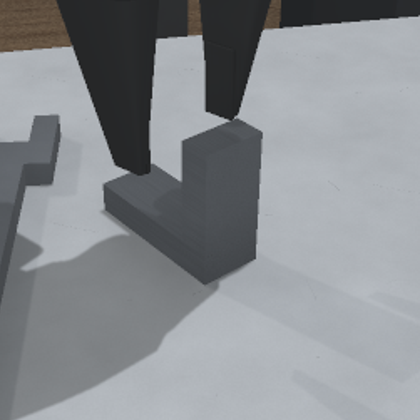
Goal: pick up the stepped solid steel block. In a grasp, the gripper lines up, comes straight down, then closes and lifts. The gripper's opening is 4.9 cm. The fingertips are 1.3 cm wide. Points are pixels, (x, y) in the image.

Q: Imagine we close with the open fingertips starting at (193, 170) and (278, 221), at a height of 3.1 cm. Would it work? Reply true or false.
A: true
